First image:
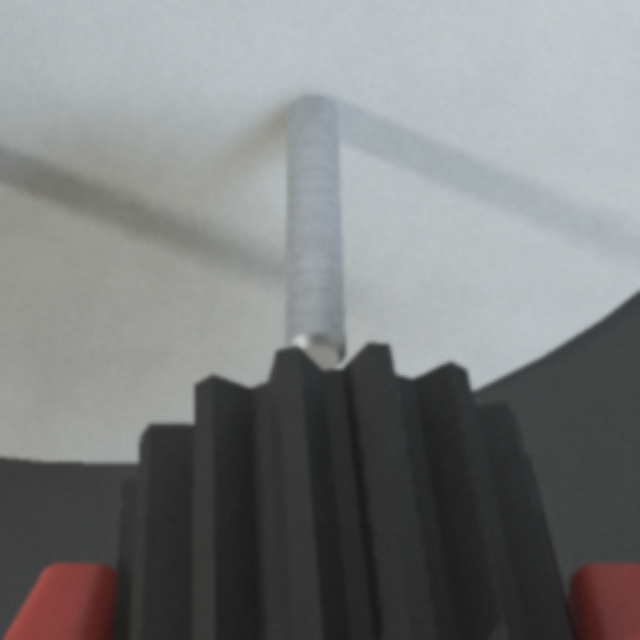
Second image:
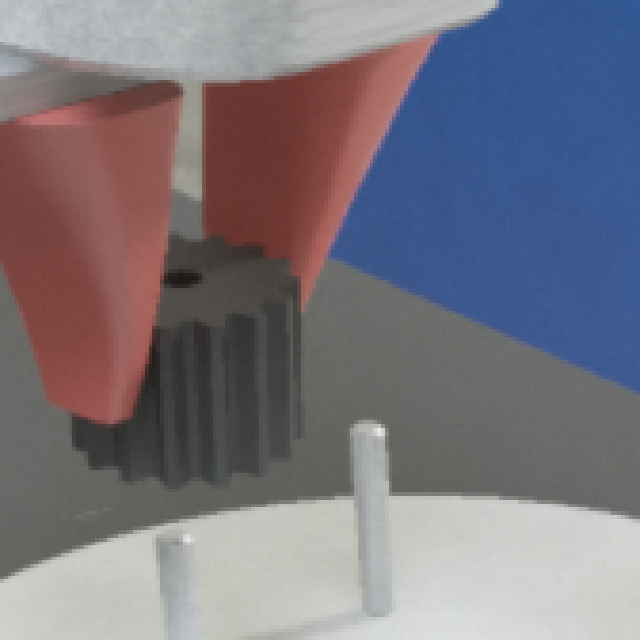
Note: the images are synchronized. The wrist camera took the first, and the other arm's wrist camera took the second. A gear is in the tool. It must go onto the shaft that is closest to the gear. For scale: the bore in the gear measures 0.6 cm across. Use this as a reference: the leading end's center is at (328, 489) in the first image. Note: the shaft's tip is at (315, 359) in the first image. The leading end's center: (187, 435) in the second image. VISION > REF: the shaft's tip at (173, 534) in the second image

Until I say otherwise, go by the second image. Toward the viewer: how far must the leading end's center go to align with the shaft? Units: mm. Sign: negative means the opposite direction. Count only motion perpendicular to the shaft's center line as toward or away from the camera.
-4
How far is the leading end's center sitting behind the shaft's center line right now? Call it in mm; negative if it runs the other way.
-4
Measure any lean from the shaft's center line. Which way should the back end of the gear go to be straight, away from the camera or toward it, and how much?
Away from the camera, 7 degrees.
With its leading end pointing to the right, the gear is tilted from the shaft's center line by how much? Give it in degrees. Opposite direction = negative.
-3
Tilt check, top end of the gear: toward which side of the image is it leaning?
Right
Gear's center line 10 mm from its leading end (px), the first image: (339, 603)
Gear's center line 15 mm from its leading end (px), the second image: (183, 337)
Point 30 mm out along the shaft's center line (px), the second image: (150, 336)
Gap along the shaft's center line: 16 mm
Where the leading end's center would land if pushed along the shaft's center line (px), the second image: (199, 542)
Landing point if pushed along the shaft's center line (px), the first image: (325, 321)
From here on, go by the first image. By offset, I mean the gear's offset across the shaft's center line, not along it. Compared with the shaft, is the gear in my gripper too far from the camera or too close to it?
It's too close to the camera.
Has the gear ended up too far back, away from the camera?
No
